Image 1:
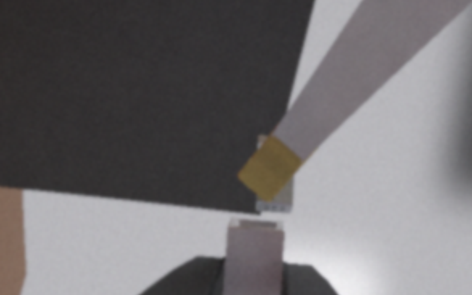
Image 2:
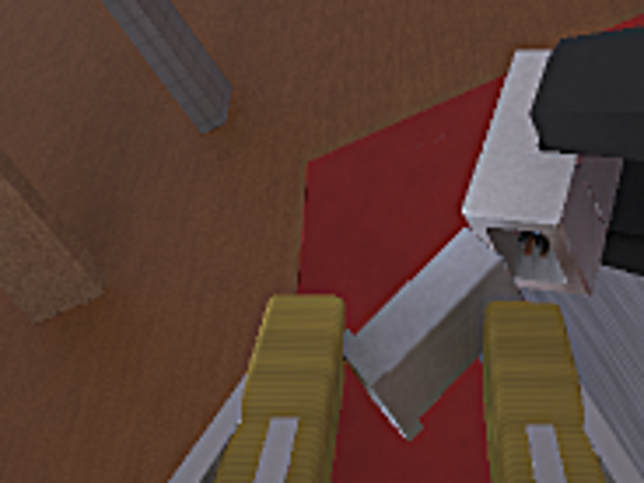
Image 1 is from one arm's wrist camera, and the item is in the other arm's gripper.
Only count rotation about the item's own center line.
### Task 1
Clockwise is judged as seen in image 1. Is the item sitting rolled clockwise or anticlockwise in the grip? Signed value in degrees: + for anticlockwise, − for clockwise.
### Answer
-31.9

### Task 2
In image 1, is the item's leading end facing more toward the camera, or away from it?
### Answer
Toward

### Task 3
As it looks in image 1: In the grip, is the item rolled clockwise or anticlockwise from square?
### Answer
Clockwise

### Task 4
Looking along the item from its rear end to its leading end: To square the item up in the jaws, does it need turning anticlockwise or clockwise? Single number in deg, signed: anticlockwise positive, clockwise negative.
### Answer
-31.9

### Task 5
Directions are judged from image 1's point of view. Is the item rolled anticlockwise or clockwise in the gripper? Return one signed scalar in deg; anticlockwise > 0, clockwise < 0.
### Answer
-31.9
